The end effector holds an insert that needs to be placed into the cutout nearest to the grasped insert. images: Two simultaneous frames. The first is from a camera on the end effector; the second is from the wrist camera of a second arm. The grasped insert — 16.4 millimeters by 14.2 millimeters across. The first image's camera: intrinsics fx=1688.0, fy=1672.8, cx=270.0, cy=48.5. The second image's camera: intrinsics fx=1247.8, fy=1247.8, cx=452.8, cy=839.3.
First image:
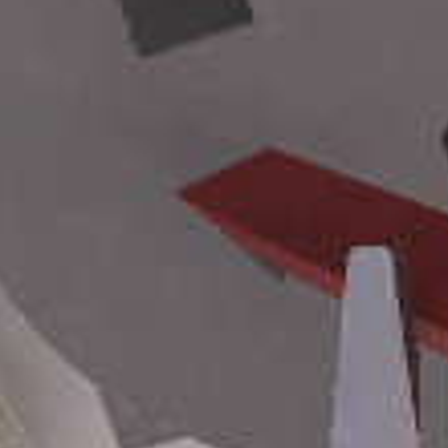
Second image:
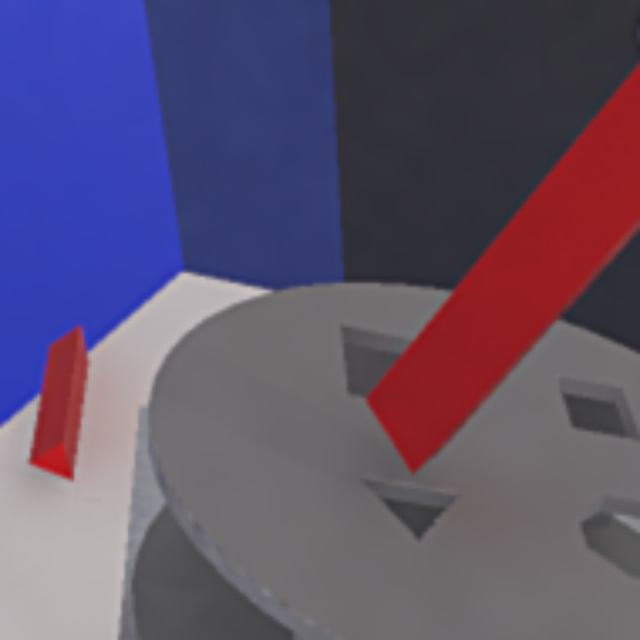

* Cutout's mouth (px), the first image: [262, 223]
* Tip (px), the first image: [232, 198]
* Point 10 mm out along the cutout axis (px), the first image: [260, 247]
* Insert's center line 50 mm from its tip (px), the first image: [382, 268]
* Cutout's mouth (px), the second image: [413, 502]
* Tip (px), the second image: [406, 442]
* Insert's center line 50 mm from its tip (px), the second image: [623, 190]
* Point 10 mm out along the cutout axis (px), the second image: [428, 449]
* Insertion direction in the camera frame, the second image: [-0.26, 0.65, 0.72]
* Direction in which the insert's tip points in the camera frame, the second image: [-0.64, 0.55, 0.53]
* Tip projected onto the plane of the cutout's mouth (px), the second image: [397, 474]
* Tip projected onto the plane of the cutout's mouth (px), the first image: [234, 184]

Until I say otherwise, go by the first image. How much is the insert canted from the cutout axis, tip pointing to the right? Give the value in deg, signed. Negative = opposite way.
-22.7

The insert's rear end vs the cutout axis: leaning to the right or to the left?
Right

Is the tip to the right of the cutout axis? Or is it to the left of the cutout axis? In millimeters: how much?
Left, 5 mm

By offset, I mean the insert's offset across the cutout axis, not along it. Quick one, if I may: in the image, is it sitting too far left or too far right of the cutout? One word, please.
left

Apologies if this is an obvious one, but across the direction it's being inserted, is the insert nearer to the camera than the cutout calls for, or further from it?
nearer

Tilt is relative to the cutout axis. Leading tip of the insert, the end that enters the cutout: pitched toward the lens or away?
Away

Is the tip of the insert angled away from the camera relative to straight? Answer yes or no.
yes

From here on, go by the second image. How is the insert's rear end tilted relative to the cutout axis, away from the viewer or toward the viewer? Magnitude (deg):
Away, 6.8°

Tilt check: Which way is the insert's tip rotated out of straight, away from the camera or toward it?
The tip is rotated 6.8° toward the camera.
